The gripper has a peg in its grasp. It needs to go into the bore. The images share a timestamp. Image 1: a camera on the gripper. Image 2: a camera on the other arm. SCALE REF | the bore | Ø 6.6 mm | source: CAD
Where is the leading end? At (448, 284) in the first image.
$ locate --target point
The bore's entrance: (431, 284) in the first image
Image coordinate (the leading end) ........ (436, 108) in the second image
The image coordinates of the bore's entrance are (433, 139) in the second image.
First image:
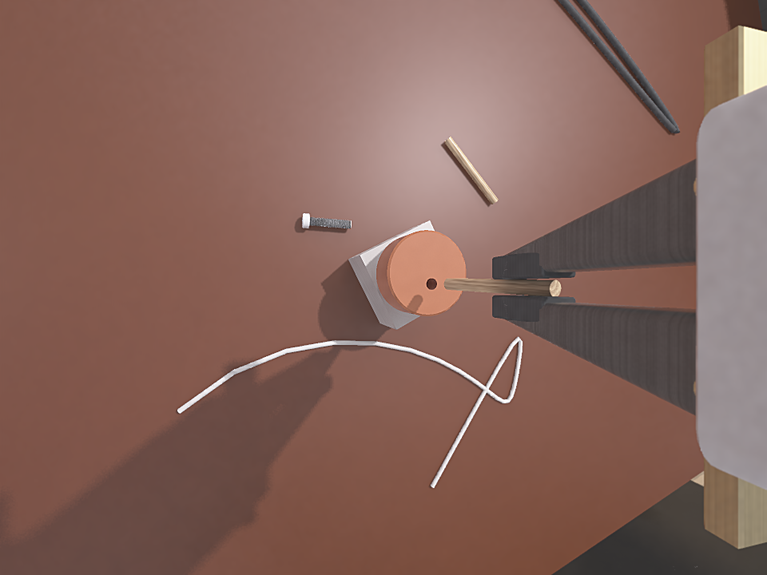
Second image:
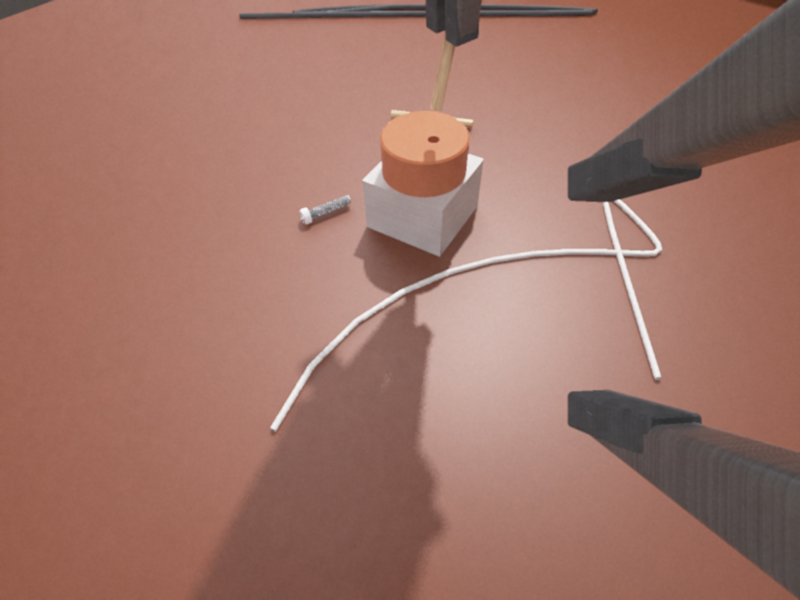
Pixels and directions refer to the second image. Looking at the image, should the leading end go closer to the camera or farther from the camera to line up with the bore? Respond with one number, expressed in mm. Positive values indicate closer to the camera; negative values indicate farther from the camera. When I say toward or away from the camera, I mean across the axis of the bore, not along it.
0.5
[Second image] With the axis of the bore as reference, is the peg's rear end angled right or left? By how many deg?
9 deg right
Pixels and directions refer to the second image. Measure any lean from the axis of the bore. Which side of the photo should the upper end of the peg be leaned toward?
The left.
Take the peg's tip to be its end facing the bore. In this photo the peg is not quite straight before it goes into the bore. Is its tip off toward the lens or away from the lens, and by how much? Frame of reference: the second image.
Toward the lens, 4°
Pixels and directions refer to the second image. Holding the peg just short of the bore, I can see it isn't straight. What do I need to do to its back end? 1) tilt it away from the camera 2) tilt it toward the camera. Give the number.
2
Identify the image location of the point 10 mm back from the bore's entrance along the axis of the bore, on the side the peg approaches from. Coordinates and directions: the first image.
(439, 284)
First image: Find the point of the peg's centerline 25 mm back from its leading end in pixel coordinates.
(484, 285)
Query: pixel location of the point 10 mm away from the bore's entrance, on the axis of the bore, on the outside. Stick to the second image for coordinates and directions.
(434, 122)
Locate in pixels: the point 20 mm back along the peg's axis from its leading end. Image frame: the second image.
(444, 69)
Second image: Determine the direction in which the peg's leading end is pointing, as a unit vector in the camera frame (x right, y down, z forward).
[-0.13, 0.68, 0.72]
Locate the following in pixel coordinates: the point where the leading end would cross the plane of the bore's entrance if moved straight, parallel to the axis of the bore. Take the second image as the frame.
(435, 138)
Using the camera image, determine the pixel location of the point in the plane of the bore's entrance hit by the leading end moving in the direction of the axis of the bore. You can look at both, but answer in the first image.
(433, 284)
